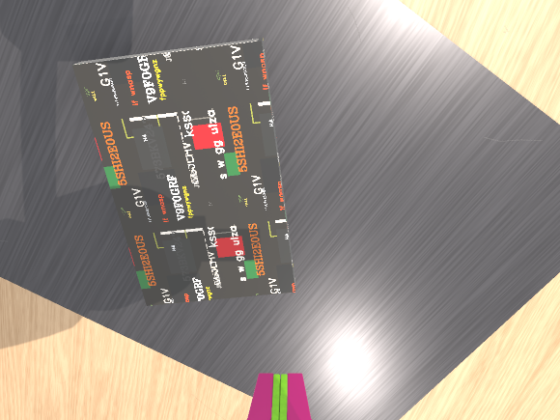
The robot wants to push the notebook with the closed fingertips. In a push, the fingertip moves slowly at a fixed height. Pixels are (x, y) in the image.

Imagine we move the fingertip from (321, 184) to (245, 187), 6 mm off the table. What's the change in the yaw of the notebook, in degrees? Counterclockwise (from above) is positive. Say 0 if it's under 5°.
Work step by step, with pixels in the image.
In the image, it goes mostly left.
The center of mass is at (198, 186).
The push's line passes through the center of mass.
Pushing left, through the center of mass, slides it with almost no turn.
Answer: 0
